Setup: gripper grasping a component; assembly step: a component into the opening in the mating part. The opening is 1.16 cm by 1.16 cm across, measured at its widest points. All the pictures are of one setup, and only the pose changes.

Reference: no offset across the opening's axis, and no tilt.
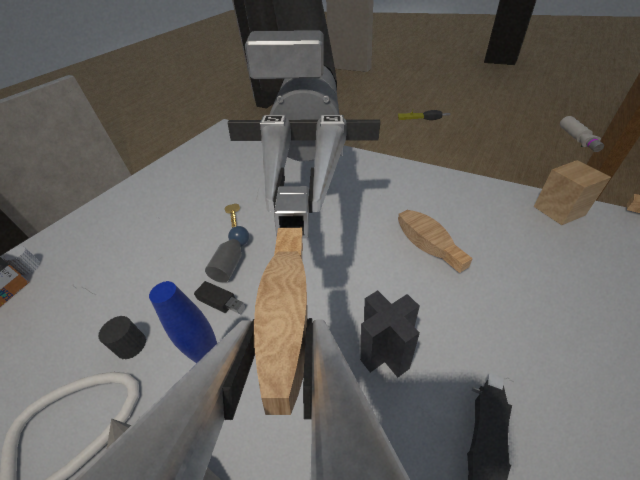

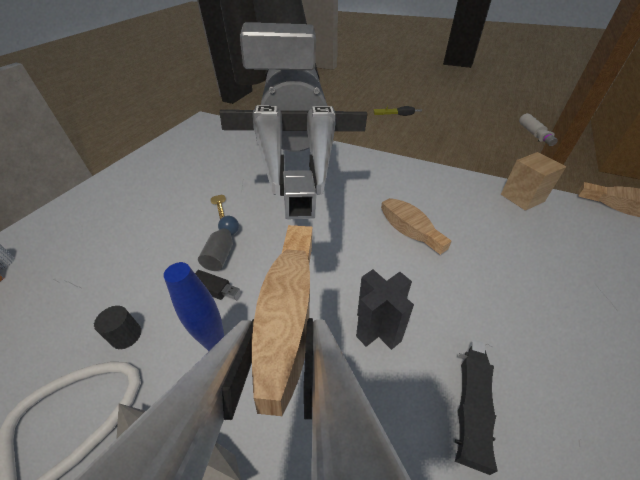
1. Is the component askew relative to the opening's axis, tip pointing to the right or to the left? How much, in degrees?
11° right

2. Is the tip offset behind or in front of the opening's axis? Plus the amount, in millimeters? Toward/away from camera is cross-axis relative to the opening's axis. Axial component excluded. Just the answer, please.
0.1 mm behind

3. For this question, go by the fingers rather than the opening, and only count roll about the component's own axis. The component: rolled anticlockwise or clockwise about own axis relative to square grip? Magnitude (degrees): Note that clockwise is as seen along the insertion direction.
2° clockwise

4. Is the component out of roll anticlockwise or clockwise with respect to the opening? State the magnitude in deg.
1° anticlockwise
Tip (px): [300, 234]
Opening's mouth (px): [300, 206]
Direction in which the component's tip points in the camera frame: [0.09, -0.64, 0.76]

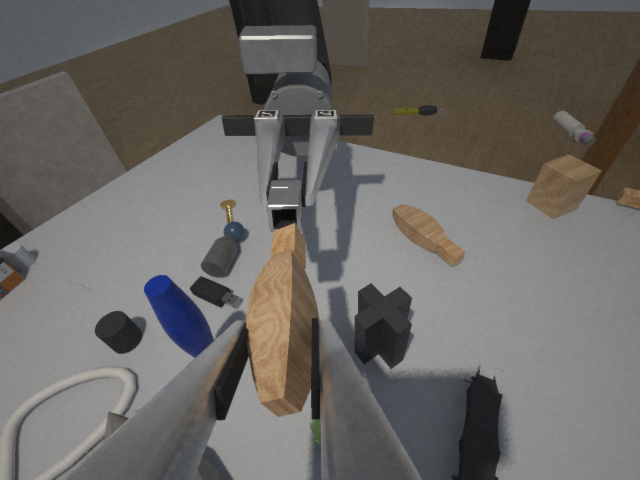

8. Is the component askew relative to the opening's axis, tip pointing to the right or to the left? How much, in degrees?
1° left

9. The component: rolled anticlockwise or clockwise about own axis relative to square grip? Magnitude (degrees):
24° anticlockwise

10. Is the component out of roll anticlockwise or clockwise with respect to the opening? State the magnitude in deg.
24° anticlockwise
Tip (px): [289, 235]
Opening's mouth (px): [284, 219]
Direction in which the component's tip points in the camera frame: [-0.02, -0.64, 0.77]

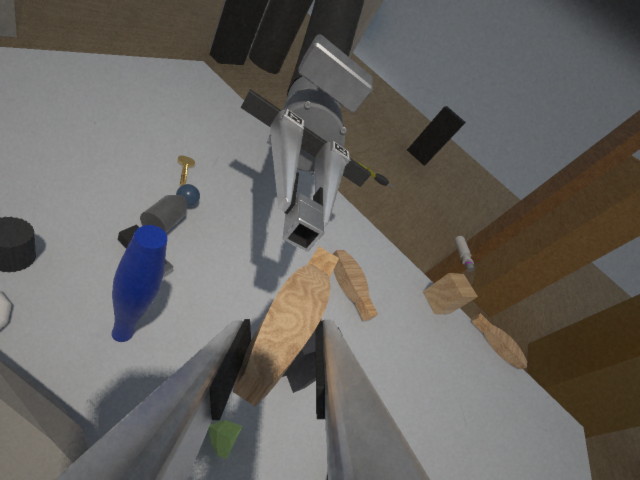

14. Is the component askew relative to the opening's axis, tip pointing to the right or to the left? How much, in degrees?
17° right

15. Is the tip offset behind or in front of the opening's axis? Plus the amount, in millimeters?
2.4 mm behind

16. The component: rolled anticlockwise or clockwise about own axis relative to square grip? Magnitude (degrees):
28° clockwise

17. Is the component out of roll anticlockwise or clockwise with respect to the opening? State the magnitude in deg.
9° anticlockwise
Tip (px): [323, 260]
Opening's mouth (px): [303, 236]
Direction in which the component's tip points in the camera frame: [0.29, -0.40, 0.87]

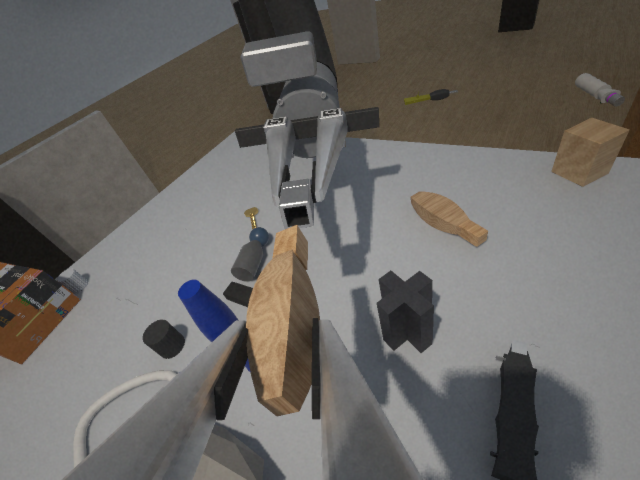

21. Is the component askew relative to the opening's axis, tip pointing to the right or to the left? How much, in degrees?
0°

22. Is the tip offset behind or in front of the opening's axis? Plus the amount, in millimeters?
3.0 mm in front

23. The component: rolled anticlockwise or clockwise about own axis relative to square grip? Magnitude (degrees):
25° anticlockwise

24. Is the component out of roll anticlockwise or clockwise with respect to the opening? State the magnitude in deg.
16° anticlockwise
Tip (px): [292, 236]
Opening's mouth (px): [296, 216]
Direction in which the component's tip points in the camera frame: [0.00, -0.62, 0.78]

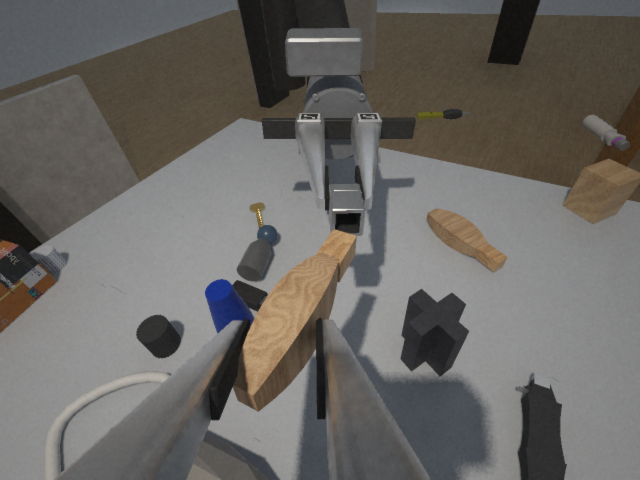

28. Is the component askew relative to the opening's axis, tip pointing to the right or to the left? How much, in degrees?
26° right

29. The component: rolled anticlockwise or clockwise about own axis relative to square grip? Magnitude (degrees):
0°

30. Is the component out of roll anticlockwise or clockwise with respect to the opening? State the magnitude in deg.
0°
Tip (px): [344, 241]
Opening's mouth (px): [347, 223]
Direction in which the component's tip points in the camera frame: [0.44, -0.58, 0.69]

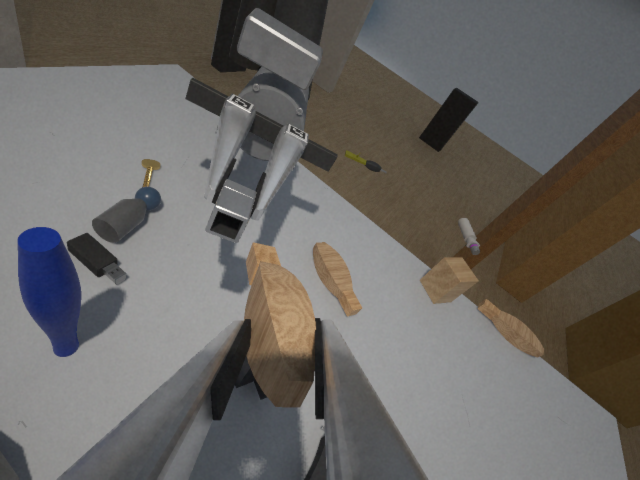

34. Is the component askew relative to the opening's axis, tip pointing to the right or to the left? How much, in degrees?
11° left

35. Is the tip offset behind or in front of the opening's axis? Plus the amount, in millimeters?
9.3 mm behind

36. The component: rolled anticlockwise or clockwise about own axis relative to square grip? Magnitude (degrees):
23° clockwise

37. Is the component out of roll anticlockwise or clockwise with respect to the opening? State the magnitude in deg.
4° anticlockwise
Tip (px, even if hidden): [260, 254]
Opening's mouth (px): [226, 225]
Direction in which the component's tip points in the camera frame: [-0.26, -0.46, 0.85]

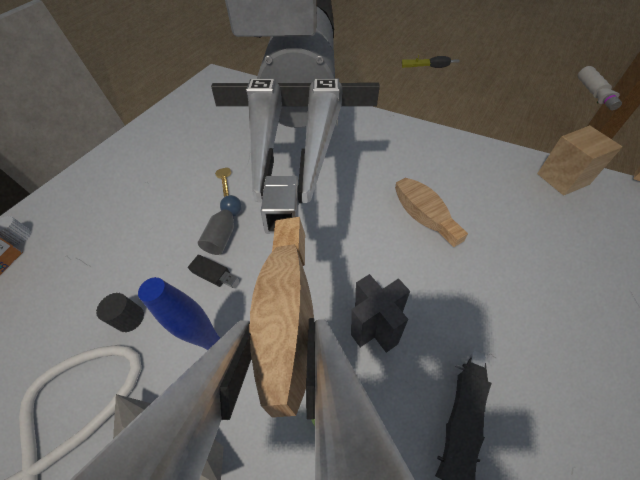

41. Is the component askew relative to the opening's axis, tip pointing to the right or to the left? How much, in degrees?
0°

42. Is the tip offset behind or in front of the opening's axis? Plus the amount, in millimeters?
2.4 mm in front

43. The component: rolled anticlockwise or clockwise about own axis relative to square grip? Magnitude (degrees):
11° anticlockwise

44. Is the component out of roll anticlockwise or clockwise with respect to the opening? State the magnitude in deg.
11° anticlockwise
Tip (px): [290, 227]
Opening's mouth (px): [279, 222]
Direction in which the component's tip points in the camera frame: [-0.01, -0.71, 0.70]
